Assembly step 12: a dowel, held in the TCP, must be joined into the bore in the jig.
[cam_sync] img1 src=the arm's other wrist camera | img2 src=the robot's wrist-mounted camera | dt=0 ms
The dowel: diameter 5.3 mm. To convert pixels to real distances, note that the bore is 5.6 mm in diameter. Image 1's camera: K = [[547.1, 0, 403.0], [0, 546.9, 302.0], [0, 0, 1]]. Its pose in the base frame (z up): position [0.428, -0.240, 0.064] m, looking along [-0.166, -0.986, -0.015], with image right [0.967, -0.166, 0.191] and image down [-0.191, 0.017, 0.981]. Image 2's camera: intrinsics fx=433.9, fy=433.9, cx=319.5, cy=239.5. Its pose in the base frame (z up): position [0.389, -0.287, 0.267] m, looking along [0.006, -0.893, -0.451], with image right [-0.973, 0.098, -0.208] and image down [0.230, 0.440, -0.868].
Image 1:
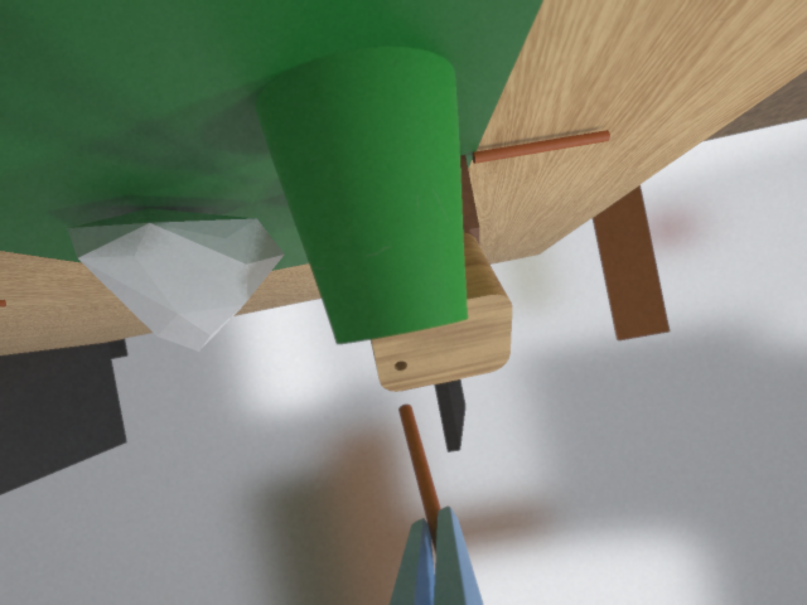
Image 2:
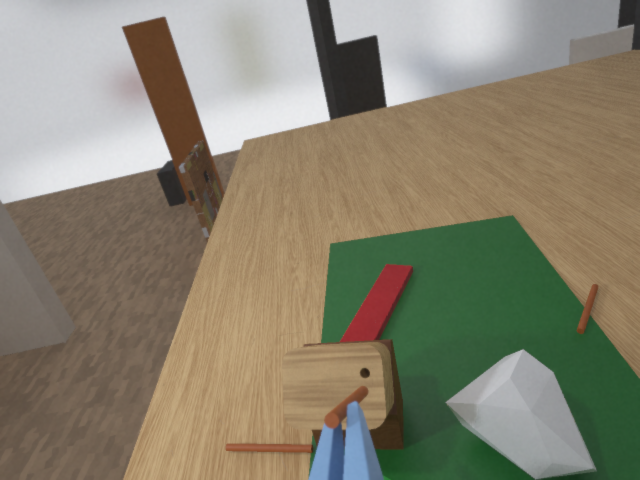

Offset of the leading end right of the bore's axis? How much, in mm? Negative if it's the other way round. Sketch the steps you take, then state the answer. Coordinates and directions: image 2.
Leading end at [363, 391], bore at [365, 373]
Gap along the axis ≈ 28.2 mm
Pushed straight in, it lands at [371, 384]
Its miss has a component of 6.0 px right
Scale that way ≈ 1.78 px/mm
Offset = 6.0 / 1.78 = 3.4 mm
Answer: +3.4

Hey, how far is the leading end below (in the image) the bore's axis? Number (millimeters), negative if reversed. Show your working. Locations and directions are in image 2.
Leading end at [363, 391], bore at [365, 373]
Gap along the axis ≈ 28.2 mm
Pushed straight in, it lands at [371, 384]
Its miss has a component of 11.0 px down in the image
Scale that way ≈ 1.87 px/mm
Offset = 11.0 / 1.87 = 5.9 mm
Answer: +5.9

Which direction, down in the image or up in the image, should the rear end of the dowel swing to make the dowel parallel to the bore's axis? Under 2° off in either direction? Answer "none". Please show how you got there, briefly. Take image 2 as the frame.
Leading end at [363, 391]
50 mm back along its center line: [341, 411]
If it were straight, that would be at [342, 409]
The difference has a component of 2.4 px down in the image
At about 2.74 px/mm, that's 2.4 / 2.74 = 0.9 mm
Its rear end leans asin(0.9 / 50) = 1° that way, so its leading end points up in the image
Answer: none
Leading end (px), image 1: [405, 408]
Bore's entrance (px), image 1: [400, 366]
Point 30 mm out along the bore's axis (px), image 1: [415, 420]
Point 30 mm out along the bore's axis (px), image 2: [355, 379]
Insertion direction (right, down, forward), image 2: [0.25, 0.19, 0.95]
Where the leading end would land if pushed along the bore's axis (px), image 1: [392, 357]

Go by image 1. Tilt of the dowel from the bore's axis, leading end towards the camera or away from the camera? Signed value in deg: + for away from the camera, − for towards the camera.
+1
